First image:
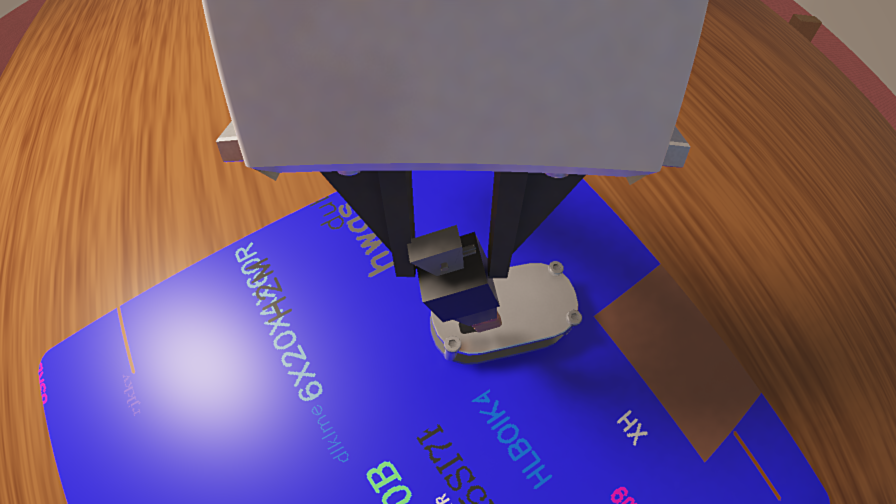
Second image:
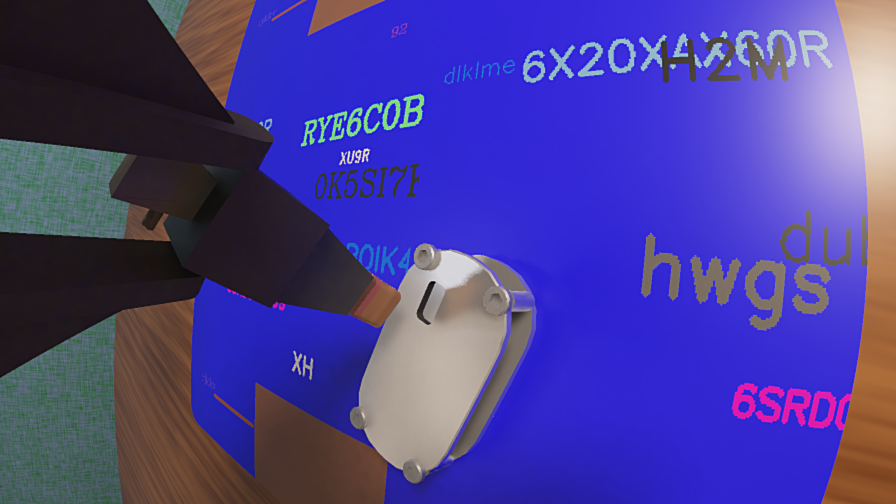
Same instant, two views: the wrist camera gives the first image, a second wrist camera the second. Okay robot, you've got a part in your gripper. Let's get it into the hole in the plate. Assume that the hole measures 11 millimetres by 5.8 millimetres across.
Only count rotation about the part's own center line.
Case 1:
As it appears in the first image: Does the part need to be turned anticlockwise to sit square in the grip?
no
